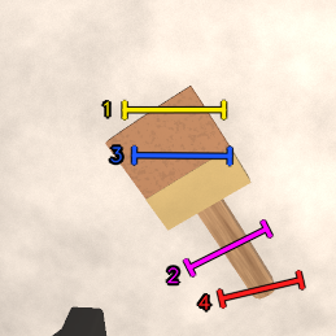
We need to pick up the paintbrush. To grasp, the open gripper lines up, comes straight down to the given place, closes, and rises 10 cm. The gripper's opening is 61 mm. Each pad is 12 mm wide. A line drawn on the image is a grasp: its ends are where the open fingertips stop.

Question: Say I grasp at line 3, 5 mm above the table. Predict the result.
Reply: A finger hits the paintbrush on the way in.
